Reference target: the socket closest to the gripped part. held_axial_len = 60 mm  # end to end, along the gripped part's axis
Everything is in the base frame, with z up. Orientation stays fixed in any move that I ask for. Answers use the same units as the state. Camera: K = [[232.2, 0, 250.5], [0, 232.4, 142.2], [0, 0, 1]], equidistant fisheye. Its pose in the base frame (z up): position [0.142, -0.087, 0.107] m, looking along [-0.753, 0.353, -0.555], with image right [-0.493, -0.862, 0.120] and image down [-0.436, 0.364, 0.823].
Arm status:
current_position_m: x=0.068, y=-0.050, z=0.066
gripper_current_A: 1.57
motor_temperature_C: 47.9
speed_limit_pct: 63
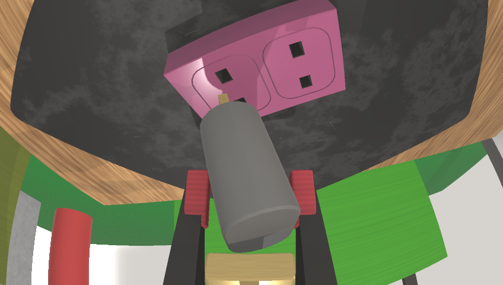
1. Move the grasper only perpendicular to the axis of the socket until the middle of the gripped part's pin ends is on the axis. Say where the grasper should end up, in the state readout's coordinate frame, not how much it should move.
x=0.068, y=-0.056, z=0.066

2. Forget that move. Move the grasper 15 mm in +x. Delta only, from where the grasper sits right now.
x=0.015, y=0.000, z=0.000
